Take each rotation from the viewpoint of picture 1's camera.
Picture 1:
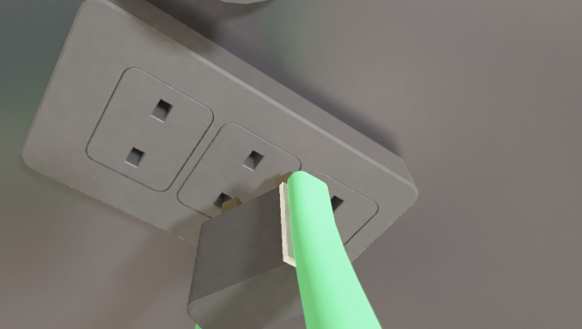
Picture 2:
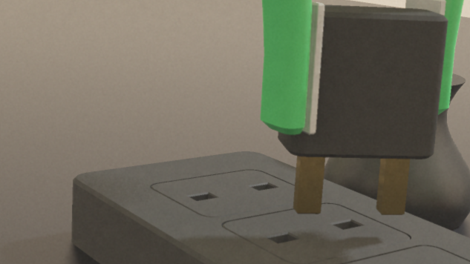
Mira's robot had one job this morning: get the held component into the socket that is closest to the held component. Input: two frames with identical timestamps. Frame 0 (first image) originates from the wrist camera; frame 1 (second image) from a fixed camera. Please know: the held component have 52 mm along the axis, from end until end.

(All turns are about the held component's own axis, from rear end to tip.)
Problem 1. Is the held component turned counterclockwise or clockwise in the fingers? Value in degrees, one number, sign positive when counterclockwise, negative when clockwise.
-27
